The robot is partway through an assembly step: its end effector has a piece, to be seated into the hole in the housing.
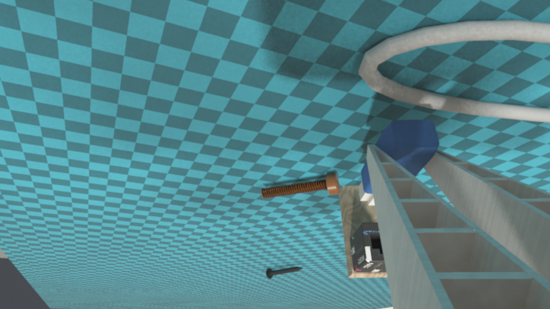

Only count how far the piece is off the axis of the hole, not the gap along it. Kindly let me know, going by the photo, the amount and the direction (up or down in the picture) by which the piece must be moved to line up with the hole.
Down, 19.3 mm
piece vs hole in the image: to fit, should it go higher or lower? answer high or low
low
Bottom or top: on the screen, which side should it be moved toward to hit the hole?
bottom
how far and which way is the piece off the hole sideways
5.2 mm left
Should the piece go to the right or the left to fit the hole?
It should go to the right.
